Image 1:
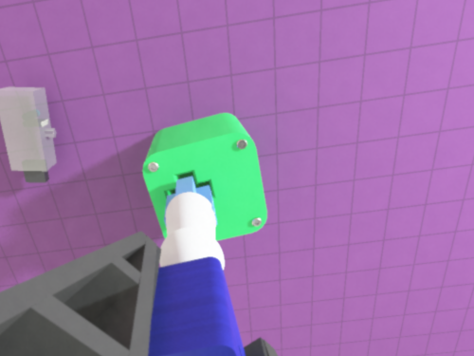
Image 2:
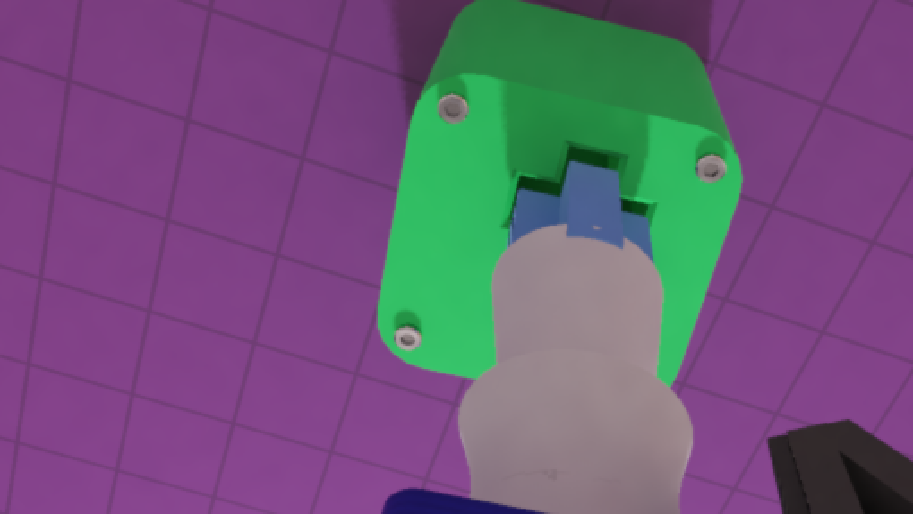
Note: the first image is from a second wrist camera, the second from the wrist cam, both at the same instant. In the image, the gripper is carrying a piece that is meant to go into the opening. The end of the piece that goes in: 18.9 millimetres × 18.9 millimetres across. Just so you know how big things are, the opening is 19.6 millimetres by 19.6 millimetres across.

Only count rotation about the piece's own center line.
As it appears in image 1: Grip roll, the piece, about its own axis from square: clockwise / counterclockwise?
Clockwise

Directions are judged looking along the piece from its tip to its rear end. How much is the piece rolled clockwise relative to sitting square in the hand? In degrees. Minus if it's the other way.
-28
